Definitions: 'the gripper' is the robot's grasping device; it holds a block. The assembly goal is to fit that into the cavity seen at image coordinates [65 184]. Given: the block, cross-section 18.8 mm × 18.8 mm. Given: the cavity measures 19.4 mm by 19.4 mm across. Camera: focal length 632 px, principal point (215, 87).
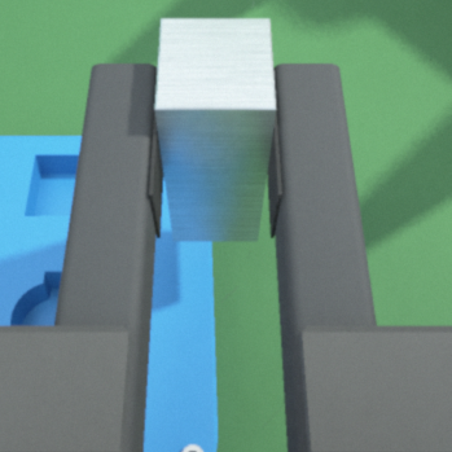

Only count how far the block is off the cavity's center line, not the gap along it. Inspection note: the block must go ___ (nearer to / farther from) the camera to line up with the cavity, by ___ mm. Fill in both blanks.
Farther from, 25 mm
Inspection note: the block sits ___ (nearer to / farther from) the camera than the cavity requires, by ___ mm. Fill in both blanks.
Nearer to, 25 mm
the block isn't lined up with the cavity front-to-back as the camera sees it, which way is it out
forward, toward the camera
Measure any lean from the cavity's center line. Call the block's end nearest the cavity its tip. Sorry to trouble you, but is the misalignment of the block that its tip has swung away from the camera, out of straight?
Yes
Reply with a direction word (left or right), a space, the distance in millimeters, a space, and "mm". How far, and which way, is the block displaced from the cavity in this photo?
right 36 mm
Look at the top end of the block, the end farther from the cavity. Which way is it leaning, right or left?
Left
